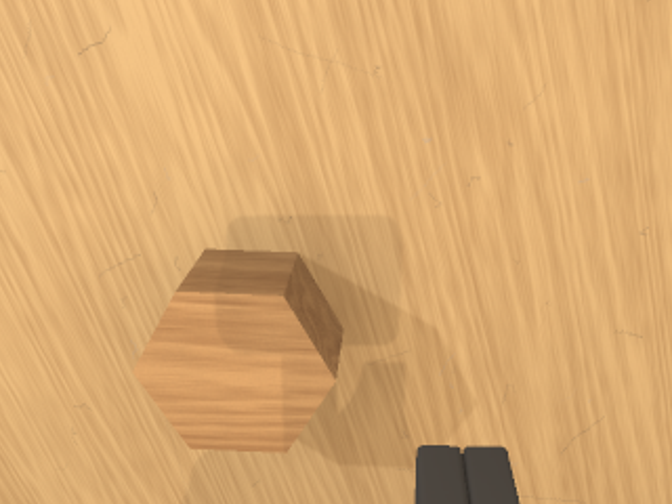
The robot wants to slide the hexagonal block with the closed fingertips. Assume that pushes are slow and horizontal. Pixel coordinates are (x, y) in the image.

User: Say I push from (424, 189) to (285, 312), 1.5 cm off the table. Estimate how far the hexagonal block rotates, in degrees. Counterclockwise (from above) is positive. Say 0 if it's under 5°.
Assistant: 0
